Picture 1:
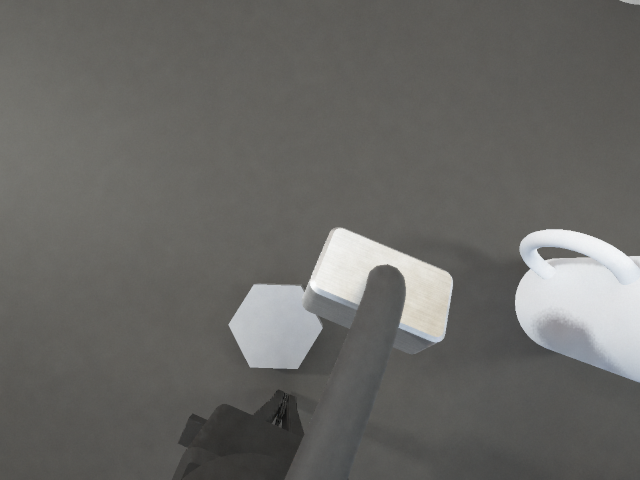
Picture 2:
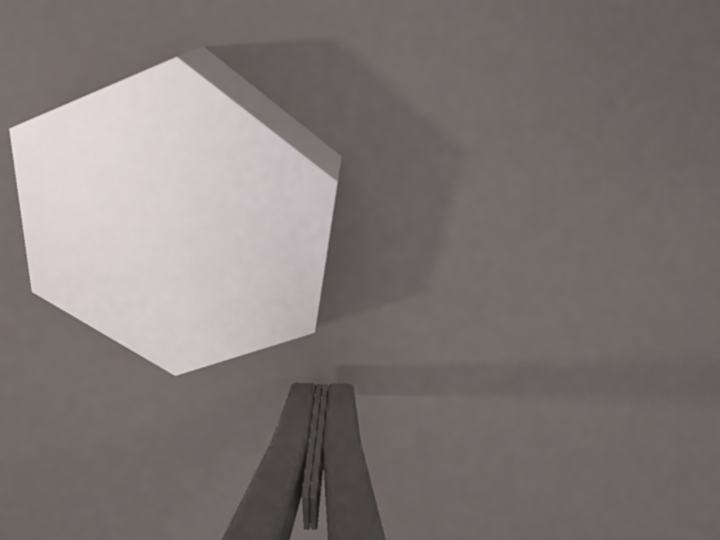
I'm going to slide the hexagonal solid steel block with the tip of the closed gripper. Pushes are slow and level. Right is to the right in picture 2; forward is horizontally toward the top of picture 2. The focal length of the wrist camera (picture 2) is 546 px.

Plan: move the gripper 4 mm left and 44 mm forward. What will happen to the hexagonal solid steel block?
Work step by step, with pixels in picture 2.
The push goes from (322, 398) to (298, 234).
In picture 2, it goes mostly up.
The center of mass is at (188, 223).
The push's line passes right of the center of mass.
Pushing up, right of the center of mass, turns it counterclockwise.
Answer: It slides, and turns counterclockwise by about 25° (seen from above).
